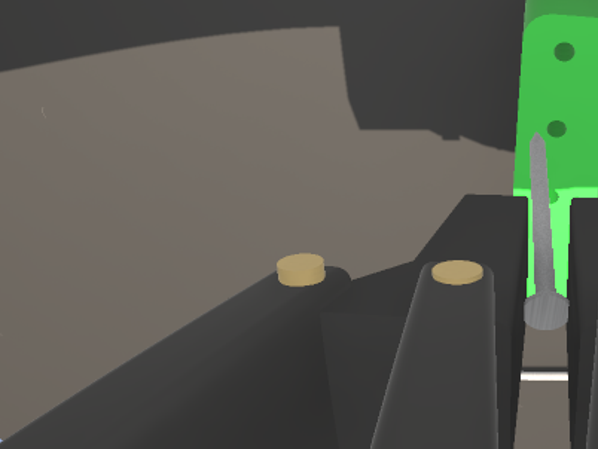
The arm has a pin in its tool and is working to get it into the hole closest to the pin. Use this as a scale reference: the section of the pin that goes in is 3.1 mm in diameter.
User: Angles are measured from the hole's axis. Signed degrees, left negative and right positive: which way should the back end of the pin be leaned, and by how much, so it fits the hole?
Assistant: -2.0°

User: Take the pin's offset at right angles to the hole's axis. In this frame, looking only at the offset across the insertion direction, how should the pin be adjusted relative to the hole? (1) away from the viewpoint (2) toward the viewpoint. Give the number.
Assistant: 1

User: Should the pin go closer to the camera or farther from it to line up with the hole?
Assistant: Farther

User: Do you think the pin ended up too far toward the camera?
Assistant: Yes

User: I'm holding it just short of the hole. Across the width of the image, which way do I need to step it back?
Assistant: To the right.
